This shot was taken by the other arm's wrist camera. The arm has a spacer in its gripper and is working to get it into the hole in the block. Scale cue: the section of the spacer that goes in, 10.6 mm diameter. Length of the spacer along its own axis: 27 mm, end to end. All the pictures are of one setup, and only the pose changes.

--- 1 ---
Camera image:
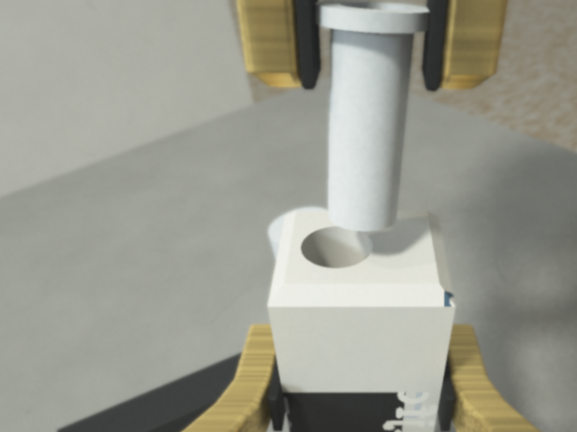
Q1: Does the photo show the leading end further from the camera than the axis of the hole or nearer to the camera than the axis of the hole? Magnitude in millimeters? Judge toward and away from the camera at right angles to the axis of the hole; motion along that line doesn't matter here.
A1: 2 mm nearer
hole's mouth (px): (336, 246)

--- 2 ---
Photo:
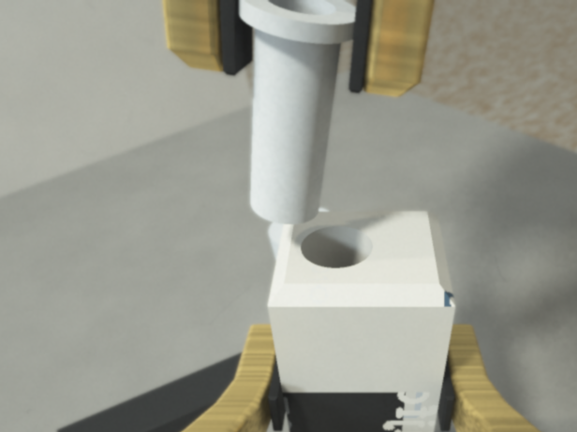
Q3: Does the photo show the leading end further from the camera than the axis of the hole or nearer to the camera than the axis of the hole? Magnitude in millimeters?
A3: 1 mm further
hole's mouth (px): (336, 246)

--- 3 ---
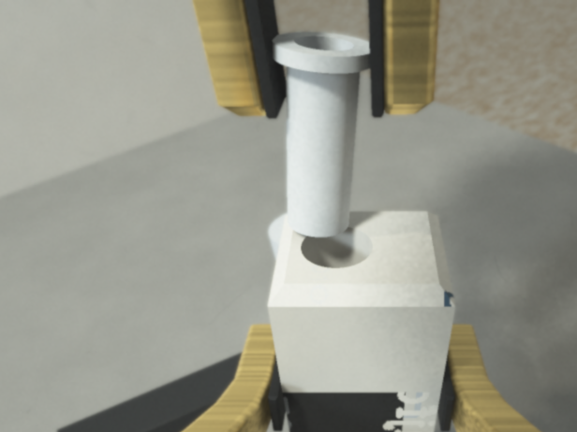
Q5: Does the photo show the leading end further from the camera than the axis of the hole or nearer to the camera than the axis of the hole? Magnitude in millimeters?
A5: 7 mm further
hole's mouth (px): (336, 246)
